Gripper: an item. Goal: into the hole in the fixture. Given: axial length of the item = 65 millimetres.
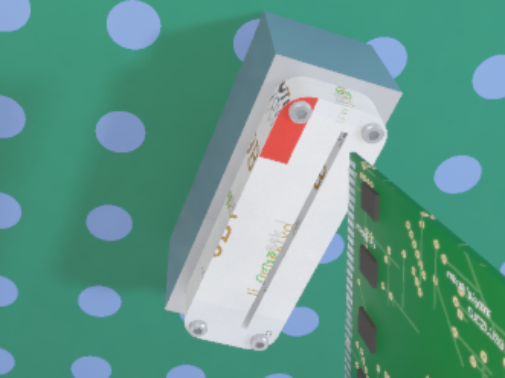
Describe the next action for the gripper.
Tilt the item's rear end 10 deg to the left and 17 deg further from the camera, pivoting on its leading end. Turn it 18 deg clockwise, as seen from its rear end. Move the item 10 mm to the left and 13 mm further from the camera. Then slide it straight in.
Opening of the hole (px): (289, 238)
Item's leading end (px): (348, 324)
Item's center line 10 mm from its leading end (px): (365, 353)
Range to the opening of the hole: 19.2 cm
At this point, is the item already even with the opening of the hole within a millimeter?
No
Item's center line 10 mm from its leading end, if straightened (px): (359, 365)
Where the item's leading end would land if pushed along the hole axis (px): (314, 201)
